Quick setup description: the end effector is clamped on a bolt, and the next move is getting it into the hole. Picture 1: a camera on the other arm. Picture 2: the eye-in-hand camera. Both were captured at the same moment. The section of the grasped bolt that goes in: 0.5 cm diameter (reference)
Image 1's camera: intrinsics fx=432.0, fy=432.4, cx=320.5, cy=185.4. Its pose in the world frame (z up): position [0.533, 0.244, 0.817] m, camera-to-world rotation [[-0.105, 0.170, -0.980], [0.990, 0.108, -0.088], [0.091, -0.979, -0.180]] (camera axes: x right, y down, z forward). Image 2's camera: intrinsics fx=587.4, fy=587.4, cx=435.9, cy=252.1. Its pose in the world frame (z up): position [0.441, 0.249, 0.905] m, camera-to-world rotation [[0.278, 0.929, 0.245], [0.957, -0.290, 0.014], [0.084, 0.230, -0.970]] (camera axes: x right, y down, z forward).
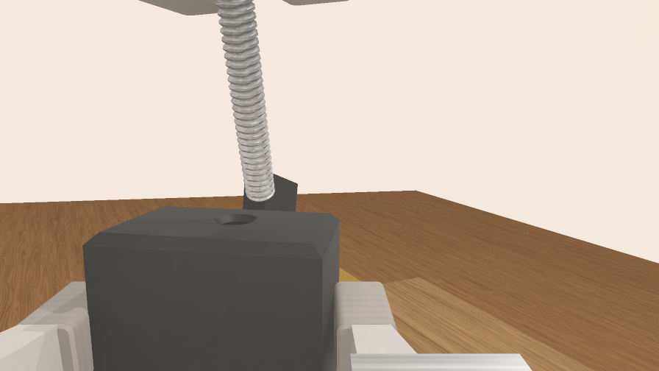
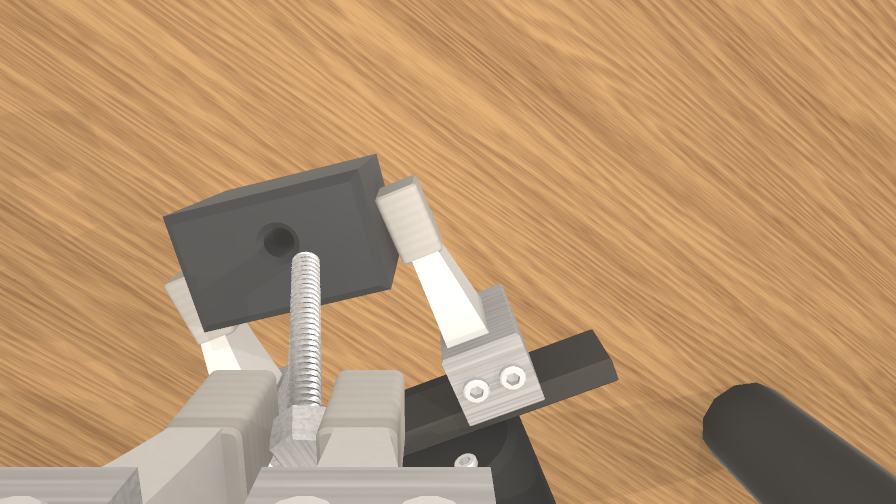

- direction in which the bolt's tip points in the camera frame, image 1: [0.02, 0.79, 0.62]
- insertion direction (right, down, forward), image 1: [-0.01, 0.99, 0.16]
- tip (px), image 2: [305, 261]
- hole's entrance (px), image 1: [235, 219]
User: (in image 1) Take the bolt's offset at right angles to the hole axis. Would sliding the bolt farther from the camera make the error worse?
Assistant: No
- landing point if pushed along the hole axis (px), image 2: [312, 253]
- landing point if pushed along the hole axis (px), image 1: [260, 225]
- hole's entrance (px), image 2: [277, 243]
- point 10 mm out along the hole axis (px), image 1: [233, 164]
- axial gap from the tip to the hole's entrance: 5.6 mm
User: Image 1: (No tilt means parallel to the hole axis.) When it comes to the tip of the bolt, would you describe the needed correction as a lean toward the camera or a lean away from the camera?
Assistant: Toward
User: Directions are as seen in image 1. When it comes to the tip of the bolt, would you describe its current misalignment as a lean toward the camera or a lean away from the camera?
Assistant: Away
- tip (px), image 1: [260, 193]
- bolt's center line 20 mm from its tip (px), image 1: [245, 82]
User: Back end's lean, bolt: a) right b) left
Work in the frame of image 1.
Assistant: b
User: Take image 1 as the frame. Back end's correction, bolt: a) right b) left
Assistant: a
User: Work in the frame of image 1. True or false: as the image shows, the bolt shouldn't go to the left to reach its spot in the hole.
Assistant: False
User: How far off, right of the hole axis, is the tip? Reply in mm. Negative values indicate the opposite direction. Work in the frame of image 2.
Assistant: 6.4
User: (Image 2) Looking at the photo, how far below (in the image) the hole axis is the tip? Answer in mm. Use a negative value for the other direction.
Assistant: 1.8
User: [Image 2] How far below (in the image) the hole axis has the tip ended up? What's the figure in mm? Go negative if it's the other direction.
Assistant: 1.8
